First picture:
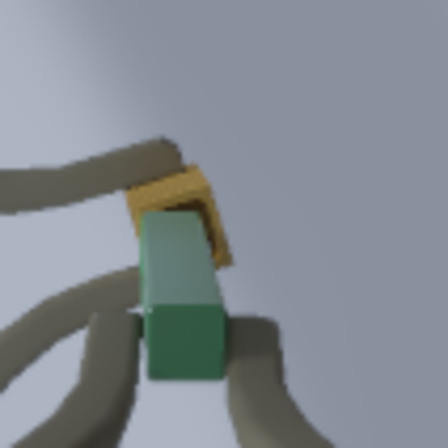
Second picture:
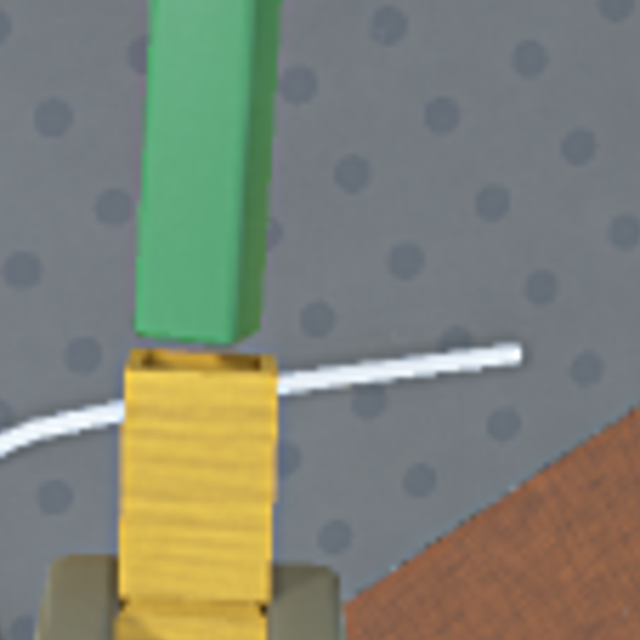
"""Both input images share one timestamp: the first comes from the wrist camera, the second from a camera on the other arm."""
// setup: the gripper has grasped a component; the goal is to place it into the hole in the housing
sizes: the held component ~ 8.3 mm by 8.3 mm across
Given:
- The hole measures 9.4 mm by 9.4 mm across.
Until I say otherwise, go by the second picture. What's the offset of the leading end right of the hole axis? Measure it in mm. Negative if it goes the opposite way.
0
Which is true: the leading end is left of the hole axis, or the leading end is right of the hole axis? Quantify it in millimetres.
0 mm
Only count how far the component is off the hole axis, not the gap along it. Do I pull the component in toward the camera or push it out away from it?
Push it out away from the camera, 2 mm.
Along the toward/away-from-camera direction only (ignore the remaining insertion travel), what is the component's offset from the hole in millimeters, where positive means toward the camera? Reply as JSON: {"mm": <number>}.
{"mm": 2}
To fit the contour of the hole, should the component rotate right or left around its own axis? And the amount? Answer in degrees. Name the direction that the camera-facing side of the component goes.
17° right
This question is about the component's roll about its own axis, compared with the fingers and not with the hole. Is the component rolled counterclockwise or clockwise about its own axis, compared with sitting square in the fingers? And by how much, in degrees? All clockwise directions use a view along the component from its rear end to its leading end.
2° counterclockwise
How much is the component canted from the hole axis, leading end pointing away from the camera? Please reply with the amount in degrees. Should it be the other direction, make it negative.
2
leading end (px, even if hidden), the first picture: (170, 241)
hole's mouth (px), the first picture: (182, 237)
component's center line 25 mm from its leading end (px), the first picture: (177, 285)
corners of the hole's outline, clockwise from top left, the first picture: (139, 216), (204, 195), (224, 259), (159, 279)
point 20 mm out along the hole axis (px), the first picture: (194, 266)
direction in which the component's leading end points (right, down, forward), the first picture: [-0.05, -0.26, 0.96]
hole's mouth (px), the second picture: (202, 361)
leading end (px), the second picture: (197, 334)
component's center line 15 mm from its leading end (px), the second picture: (209, 143)
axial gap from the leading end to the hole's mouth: 2 mm
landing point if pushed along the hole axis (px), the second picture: (196, 364)
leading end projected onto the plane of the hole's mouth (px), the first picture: (169, 238)
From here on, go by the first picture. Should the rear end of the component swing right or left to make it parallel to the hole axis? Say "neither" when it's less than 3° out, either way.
neither
